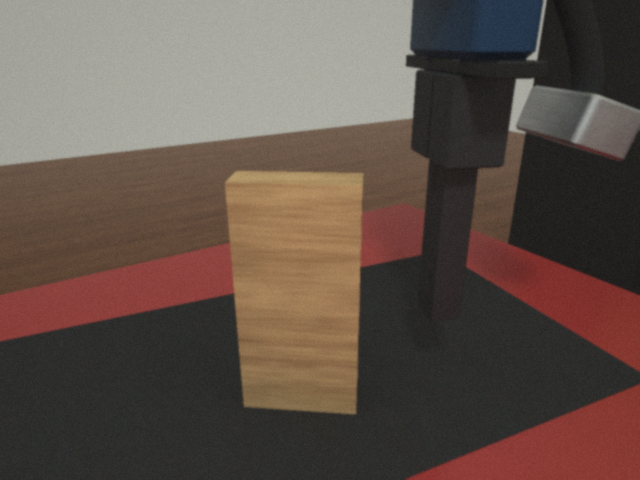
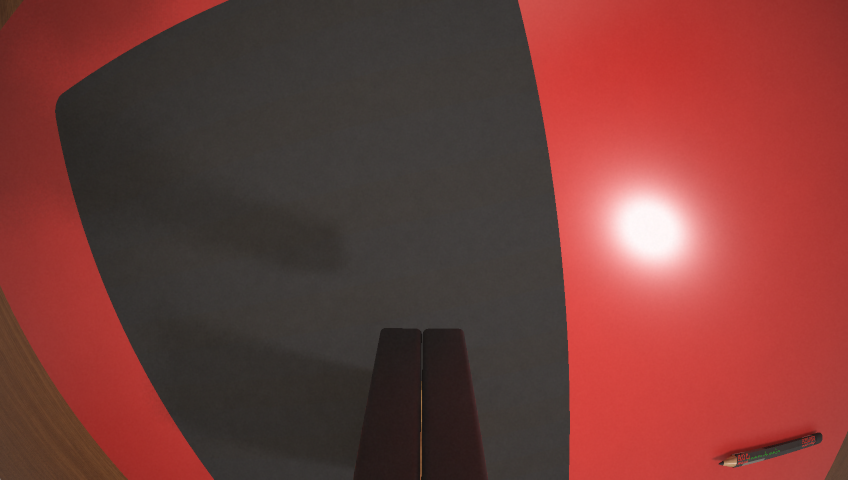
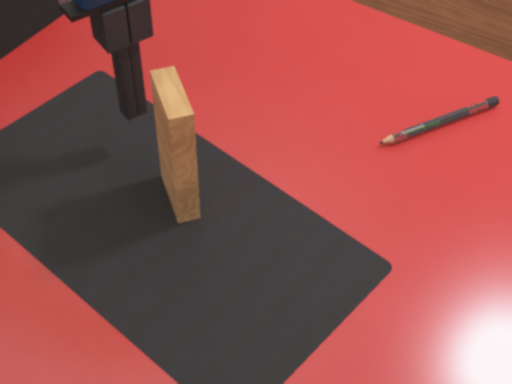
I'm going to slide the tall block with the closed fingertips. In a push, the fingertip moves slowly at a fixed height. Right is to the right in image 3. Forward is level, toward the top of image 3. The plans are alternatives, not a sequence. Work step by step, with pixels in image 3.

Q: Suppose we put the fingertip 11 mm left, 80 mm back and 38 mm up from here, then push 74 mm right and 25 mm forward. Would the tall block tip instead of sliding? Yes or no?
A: Center of mass: (176, 147)
Path: (105, 144) to (198, 123)
The push is 85 mm up, and the edge of the base is 10 mm past the center of mass.
Tipping takes table friction over about 0.1, and most tables have more.
Answer: Yes

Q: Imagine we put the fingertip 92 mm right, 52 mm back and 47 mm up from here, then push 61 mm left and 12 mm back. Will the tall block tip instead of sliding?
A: Center of mass: (176, 147)
Path: (232, 113) to (157, 122)
The push is 94 mm up, and the edge of the base is 11 mm past the center of mass.
Tipping takes table friction over about 0.1, and most tables have more.
Answer: Yes.
